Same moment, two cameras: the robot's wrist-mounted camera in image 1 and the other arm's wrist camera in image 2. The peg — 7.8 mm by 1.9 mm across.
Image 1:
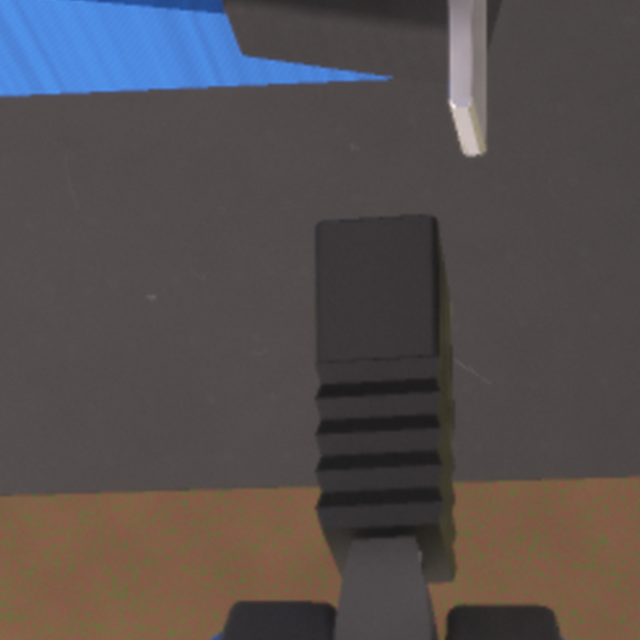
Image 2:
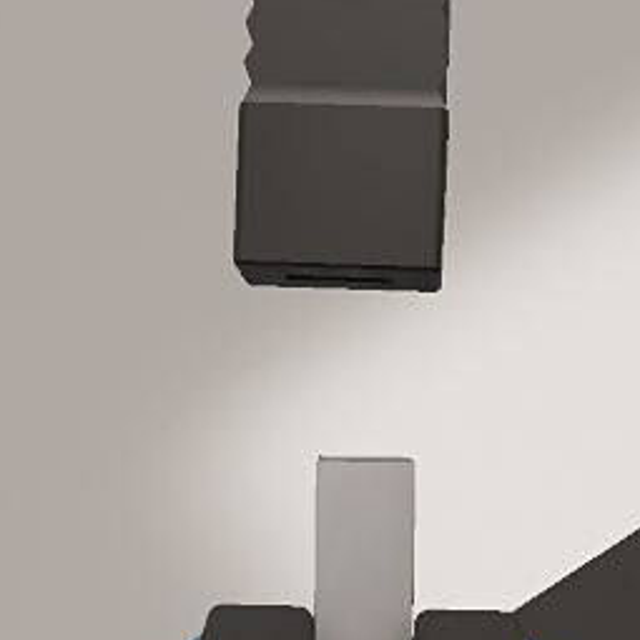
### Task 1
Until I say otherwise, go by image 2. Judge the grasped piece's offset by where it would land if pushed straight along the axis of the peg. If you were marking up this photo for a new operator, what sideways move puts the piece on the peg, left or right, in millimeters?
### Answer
Right, 2.2 mm
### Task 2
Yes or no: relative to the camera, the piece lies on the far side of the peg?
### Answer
No
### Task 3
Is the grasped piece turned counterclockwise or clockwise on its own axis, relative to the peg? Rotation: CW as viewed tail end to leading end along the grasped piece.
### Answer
clockwise
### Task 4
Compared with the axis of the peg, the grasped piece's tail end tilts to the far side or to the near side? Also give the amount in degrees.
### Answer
1 degree to the far side
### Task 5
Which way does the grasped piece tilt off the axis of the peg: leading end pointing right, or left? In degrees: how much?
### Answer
2 degrees left
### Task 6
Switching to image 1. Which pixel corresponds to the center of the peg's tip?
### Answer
(467, 131)
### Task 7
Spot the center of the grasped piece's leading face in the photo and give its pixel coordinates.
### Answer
(385, 264)
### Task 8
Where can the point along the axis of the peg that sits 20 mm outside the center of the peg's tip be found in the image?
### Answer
(467, 354)
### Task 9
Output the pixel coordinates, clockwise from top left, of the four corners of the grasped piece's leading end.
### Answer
(313, 219), (436, 211), (451, 304), (340, 311)
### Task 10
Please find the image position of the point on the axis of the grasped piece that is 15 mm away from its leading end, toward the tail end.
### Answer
(388, 441)
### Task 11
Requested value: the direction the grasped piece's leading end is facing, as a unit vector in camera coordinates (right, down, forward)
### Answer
[-0.01, -0.96, 0.27]
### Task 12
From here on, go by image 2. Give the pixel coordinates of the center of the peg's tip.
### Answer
(365, 456)
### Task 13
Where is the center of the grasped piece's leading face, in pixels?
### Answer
(339, 279)
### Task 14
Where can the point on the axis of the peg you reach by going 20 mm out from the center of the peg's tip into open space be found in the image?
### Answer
(369, 198)
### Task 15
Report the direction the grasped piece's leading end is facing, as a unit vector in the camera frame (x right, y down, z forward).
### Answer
[-0.04, 1.00, 0.06]
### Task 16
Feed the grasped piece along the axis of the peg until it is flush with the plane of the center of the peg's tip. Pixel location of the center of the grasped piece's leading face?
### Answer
(337, 451)
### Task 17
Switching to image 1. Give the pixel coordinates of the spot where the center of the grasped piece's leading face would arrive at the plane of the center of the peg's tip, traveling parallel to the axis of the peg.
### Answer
(388, 122)
